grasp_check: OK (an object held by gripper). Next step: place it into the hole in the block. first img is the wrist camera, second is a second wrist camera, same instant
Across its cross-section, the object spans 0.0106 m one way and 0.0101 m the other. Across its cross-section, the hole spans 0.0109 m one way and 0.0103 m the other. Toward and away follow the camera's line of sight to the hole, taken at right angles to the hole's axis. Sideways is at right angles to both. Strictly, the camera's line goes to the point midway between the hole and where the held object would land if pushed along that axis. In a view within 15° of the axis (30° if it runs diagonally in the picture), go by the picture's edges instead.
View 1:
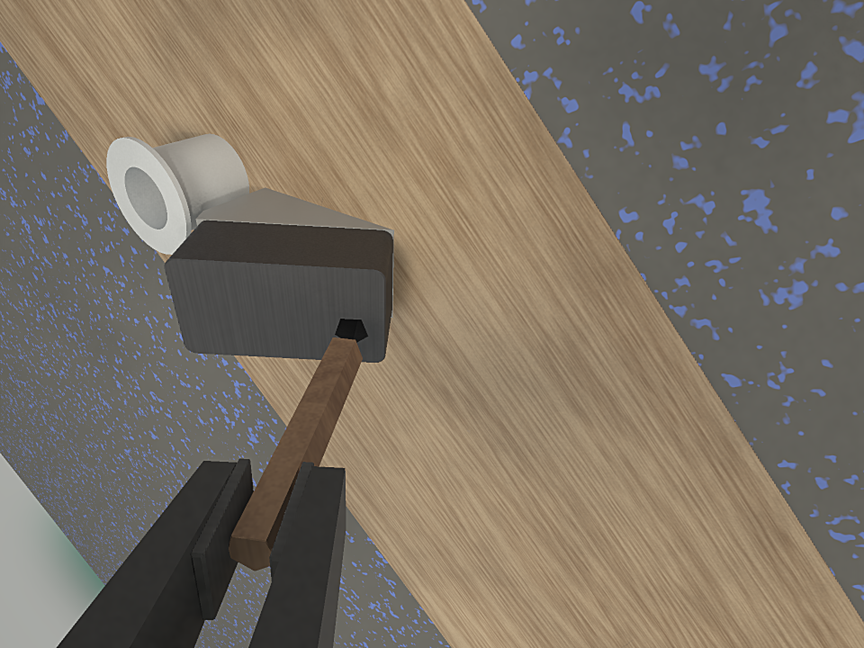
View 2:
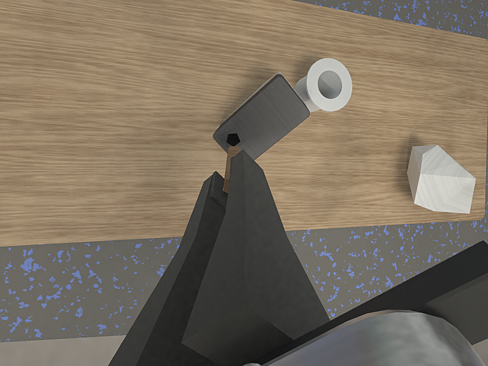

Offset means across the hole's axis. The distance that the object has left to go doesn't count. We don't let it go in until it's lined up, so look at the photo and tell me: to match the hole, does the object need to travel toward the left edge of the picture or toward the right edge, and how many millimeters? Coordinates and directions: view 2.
Toward the left edge, 4.6 mm
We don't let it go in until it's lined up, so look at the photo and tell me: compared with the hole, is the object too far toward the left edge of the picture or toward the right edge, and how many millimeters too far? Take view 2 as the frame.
Toward the right edge, 4.6 mm
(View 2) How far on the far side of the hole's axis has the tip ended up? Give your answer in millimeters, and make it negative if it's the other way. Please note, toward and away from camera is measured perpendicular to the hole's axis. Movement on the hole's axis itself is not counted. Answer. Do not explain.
3.0
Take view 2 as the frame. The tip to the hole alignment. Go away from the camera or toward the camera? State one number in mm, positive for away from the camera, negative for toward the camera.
-3.0
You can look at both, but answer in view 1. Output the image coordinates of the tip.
(344, 351)
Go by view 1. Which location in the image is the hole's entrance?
(351, 331)
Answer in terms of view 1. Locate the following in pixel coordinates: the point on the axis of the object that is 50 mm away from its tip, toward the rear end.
(283, 485)
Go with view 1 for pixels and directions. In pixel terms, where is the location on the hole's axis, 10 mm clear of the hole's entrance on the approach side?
(346, 350)
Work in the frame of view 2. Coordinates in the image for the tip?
(234, 152)
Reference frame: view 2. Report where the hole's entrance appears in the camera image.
(233, 139)
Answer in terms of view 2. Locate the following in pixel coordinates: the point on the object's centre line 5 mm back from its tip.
(234, 154)
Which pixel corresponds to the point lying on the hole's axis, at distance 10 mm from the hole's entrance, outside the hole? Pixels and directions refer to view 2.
(231, 143)
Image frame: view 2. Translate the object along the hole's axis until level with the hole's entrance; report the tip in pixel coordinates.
(237, 145)
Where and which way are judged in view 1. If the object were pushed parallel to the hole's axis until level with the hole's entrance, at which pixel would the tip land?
(353, 317)
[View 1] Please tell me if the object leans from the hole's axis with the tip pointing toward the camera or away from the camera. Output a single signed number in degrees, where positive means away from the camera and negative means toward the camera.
1
